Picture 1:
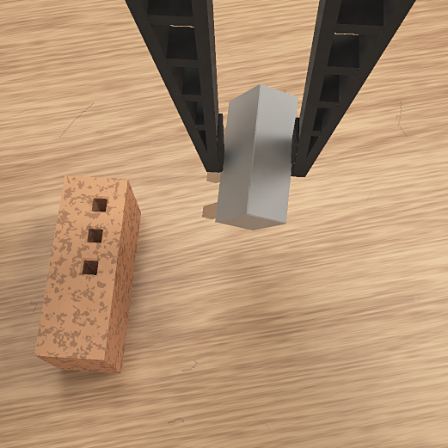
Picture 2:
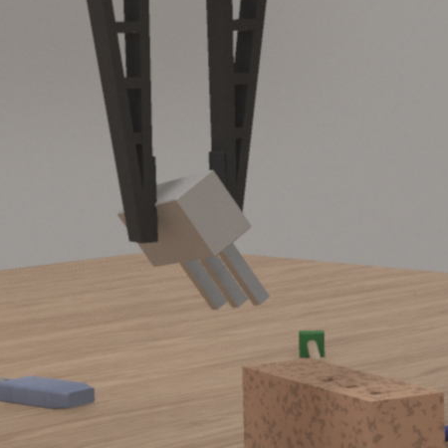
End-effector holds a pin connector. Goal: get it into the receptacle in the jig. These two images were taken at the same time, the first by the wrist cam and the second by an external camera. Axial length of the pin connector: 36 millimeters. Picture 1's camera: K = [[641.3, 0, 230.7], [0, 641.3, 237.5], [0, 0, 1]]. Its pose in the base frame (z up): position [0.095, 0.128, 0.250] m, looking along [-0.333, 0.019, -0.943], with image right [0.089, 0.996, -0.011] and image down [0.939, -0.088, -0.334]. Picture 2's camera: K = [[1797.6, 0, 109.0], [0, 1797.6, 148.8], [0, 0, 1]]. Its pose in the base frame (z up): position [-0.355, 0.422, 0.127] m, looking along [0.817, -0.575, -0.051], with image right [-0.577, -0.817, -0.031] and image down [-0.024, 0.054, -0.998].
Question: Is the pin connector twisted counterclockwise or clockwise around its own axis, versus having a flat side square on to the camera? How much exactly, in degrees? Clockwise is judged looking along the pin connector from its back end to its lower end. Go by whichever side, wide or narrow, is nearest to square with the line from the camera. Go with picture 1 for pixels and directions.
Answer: Clockwise, 31°

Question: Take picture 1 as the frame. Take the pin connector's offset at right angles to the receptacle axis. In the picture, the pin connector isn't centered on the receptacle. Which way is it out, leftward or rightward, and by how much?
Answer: Rightward, 44.0 mm

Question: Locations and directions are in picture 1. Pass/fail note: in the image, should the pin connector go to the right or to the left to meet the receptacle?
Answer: To the left

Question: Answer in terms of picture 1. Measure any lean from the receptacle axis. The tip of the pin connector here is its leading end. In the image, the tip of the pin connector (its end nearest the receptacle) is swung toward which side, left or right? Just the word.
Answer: left

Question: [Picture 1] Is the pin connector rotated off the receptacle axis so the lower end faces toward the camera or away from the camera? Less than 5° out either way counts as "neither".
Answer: Away

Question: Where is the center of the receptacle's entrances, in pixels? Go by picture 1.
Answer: (94, 235)

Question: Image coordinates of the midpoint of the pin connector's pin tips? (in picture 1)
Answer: (211, 176)

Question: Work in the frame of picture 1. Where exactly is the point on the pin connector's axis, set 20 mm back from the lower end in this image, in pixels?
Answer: (244, 164)

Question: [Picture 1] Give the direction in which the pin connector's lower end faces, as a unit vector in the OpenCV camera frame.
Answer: [-0.50, 0.10, 0.86]

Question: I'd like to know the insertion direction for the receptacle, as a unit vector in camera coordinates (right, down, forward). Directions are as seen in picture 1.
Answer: [0.01, 0.33, 0.94]

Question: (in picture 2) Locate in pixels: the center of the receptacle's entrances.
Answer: (351, 385)

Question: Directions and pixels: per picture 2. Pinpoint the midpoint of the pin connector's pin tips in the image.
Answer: (240, 303)

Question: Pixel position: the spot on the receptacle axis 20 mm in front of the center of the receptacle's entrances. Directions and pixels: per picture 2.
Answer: (350, 313)

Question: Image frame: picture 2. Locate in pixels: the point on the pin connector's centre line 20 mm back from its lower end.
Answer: (197, 241)

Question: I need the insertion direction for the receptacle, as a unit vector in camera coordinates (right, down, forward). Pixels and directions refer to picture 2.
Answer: [0.03, 1.00, 0.05]

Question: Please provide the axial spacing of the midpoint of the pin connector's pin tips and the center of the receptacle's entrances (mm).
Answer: 27.9 mm

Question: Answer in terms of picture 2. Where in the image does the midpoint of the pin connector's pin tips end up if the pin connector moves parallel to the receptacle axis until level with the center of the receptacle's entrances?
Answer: (243, 409)

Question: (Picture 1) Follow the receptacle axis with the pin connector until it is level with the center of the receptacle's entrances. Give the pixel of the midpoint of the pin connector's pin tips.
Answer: (214, 209)

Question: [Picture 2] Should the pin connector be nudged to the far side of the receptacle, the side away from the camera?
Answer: Yes
